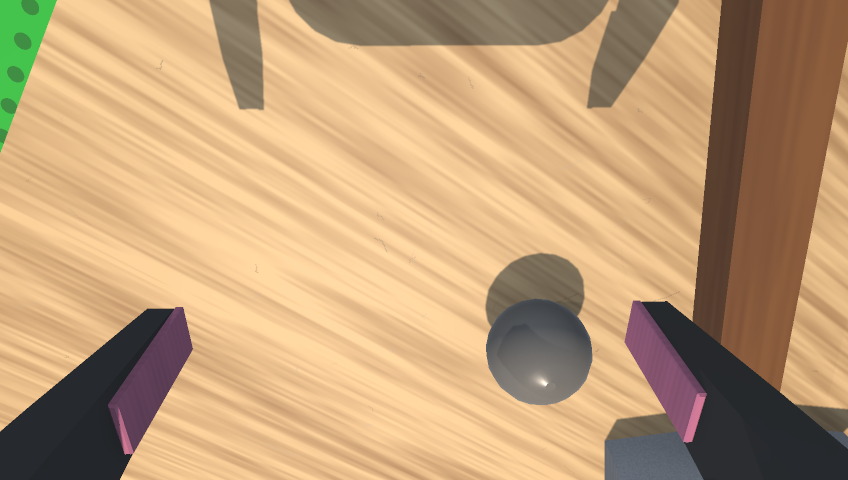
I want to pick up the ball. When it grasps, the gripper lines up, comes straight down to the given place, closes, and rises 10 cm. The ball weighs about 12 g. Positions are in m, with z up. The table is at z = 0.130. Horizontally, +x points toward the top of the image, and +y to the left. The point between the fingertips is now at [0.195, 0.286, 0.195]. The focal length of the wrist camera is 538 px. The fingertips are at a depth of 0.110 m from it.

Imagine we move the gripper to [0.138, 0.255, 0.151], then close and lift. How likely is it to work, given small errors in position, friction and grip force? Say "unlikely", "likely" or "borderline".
borderline
